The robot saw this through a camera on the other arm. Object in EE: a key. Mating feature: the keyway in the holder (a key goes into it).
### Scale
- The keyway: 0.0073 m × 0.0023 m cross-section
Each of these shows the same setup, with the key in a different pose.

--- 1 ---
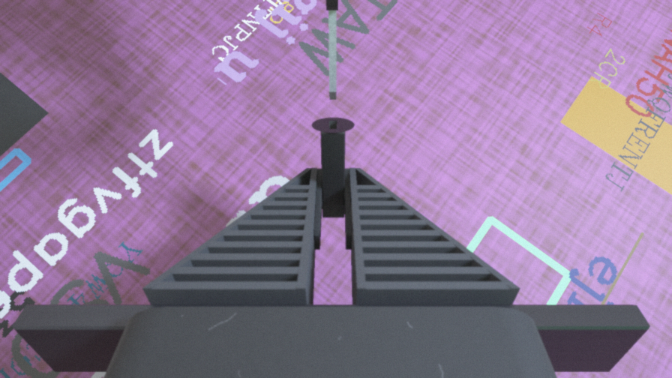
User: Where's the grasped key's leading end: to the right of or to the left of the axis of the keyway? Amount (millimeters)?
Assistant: 0.0 mm
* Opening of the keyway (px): [333, 124]
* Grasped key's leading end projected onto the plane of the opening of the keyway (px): [333, 124]
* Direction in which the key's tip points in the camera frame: [0.00, 0.87, 0.50]
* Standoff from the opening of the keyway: 8.1 mm

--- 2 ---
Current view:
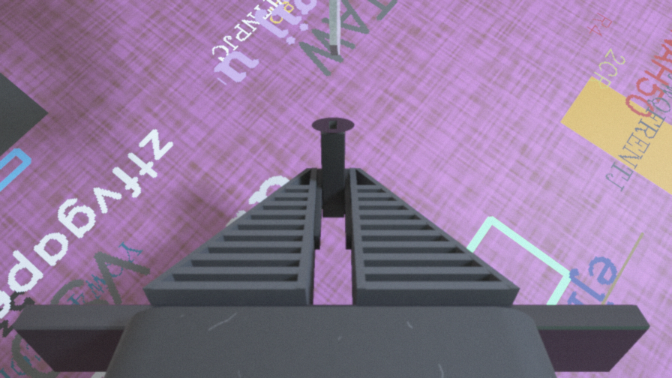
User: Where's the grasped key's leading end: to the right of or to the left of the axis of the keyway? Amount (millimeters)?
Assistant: 0.7 mm right
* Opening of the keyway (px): [333, 124]
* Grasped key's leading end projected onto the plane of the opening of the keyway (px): [335, 130]
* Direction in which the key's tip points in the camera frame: [0.00, 0.88, 0.47]
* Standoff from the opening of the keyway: 21.4 mm

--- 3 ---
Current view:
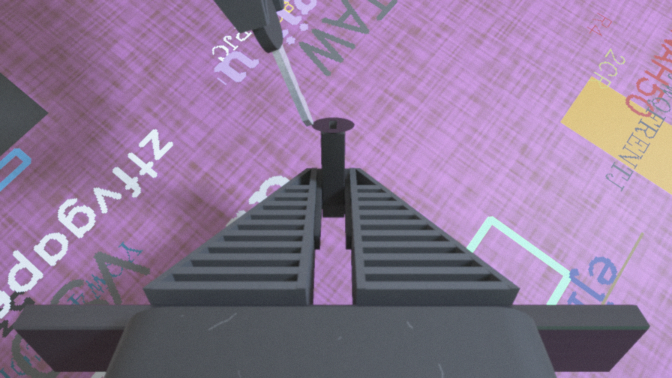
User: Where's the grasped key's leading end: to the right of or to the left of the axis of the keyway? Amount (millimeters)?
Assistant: 6.9 mm left
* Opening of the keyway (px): [333, 124]
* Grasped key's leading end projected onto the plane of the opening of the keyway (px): [310, 125]
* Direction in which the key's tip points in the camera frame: [0.34, 0.78, 0.53]
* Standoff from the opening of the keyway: 0.6 mm

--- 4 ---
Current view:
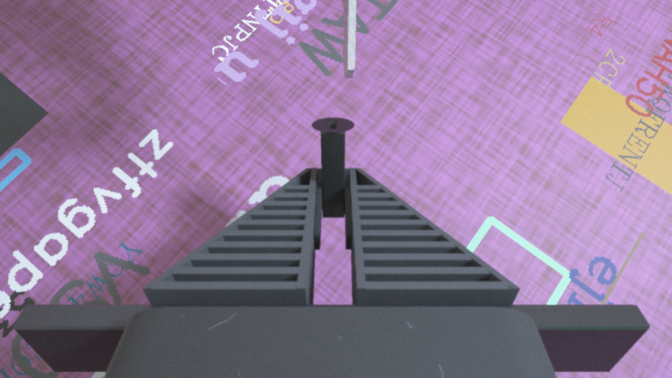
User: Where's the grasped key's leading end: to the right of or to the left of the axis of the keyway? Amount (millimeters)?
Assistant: 4.4 mm right
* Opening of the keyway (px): [333, 124]
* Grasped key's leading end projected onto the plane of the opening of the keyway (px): [347, 124]
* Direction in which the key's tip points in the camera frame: [0.00, 0.87, 0.50]
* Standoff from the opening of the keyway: 14.2 mm

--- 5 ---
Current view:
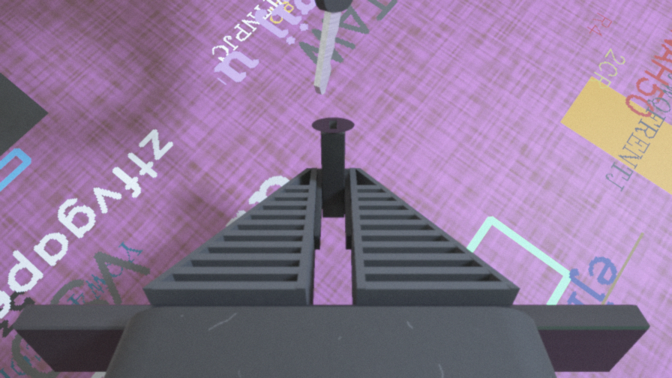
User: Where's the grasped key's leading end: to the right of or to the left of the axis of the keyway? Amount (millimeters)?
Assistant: 3.7 mm left
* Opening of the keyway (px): [333, 124]
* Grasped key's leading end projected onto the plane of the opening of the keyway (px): [320, 116]
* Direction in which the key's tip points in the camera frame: [-0.17, 0.82, 0.54]
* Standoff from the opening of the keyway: 7.4 mm
